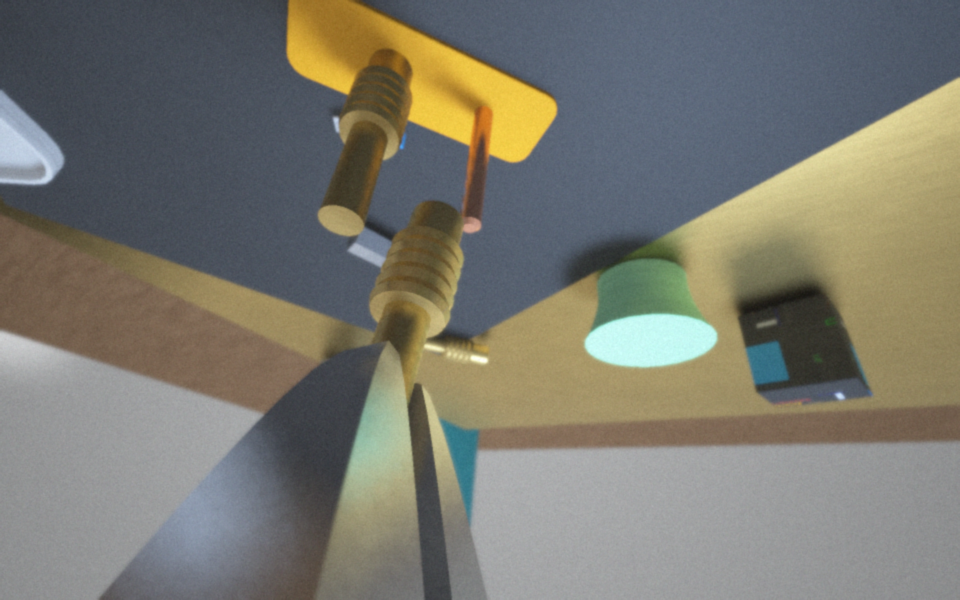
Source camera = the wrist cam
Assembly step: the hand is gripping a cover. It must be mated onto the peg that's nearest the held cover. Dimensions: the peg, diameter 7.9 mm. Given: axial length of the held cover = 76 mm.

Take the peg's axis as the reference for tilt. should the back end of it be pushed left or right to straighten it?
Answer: right
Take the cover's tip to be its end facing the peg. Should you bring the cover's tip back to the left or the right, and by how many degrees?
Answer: The left, 5°
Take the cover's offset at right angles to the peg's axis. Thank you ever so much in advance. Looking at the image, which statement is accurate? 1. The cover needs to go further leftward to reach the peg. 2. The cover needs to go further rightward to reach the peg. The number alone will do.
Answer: 2
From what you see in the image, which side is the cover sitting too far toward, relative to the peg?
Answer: The left
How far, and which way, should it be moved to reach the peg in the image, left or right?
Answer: 10.5 mm right
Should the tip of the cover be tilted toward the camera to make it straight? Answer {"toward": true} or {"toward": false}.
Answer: {"toward": true}
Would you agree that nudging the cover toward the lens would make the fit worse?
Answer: Yes
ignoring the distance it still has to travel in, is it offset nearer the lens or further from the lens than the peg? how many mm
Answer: nearer the lens, 5.8 mm
